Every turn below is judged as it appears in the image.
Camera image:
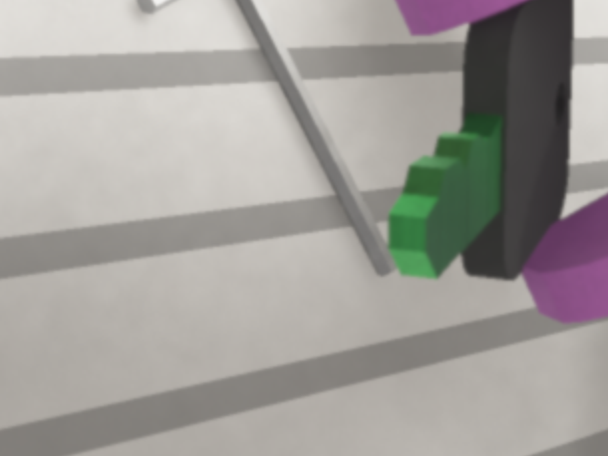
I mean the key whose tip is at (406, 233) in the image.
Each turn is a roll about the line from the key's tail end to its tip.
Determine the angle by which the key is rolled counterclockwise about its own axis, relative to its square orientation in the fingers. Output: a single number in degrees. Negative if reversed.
-25.5

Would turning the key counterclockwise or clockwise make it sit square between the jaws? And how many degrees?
25.5° counterclockwise
